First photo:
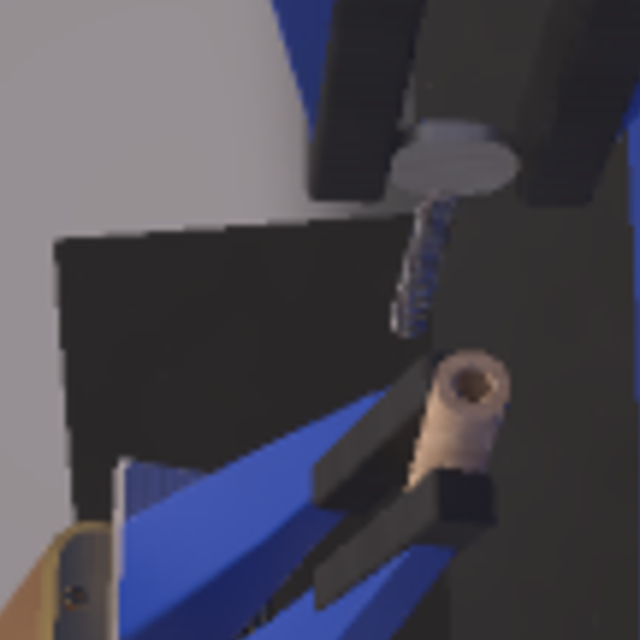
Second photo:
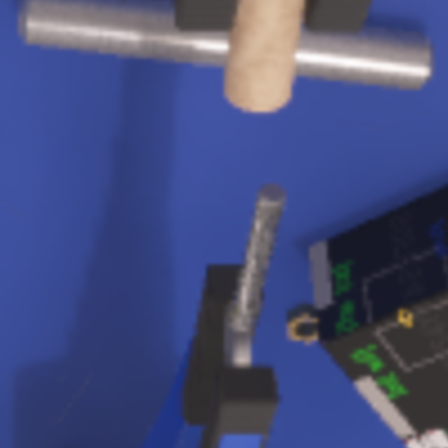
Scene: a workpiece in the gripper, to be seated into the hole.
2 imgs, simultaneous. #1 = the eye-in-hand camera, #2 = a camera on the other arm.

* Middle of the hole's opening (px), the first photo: (472, 384)
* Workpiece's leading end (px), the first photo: (406, 323)
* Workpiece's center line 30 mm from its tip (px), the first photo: (446, 177)
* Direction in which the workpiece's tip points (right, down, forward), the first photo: [-0.01, 0.52, 0.86]
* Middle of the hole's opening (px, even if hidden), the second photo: (257, 90)
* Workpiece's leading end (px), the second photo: (272, 192)
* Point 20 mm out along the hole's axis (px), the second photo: (242, 195)
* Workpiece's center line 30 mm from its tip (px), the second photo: (240, 327)
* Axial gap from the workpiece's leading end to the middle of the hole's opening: 11 mm
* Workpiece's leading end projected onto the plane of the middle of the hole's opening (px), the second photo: (282, 133)
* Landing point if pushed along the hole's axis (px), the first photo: (397, 368)
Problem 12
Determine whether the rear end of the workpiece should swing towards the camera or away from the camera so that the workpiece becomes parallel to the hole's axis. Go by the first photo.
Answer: Away
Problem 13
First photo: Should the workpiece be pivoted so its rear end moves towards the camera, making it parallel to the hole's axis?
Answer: No
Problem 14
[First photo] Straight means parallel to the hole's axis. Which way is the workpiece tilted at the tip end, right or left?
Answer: Left
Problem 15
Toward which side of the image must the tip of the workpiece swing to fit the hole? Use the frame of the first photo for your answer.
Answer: Right
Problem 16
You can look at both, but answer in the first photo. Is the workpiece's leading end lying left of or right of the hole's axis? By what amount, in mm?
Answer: Left, 9 mm
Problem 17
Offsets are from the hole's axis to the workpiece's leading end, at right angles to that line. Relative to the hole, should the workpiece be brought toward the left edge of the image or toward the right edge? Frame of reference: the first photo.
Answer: It should be brought toward the right edge.
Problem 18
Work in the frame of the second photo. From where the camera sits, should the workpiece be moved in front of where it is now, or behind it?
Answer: behind
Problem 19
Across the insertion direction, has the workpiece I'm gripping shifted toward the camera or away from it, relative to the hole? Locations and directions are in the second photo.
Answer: It has shifted toward the camera.
